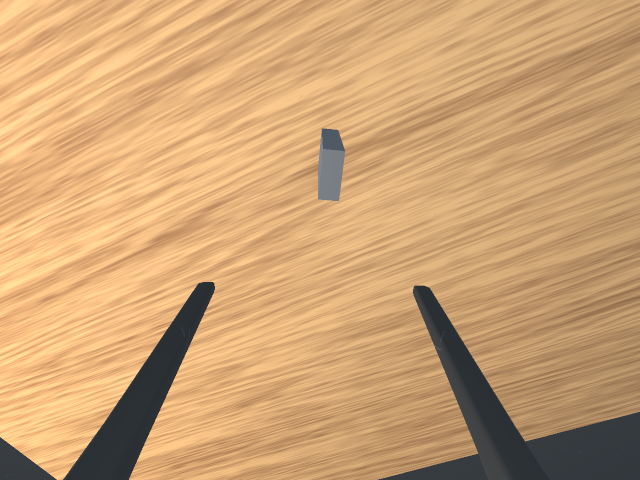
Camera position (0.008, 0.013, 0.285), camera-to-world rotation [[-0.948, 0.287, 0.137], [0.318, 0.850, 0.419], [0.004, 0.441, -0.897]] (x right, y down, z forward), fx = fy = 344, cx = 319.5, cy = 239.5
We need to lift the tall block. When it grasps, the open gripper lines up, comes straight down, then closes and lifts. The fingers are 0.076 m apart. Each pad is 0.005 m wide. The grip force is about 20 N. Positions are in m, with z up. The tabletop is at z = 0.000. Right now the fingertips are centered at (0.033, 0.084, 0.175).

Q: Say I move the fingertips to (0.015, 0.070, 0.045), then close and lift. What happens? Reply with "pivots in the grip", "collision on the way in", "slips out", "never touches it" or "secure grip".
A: secure grip
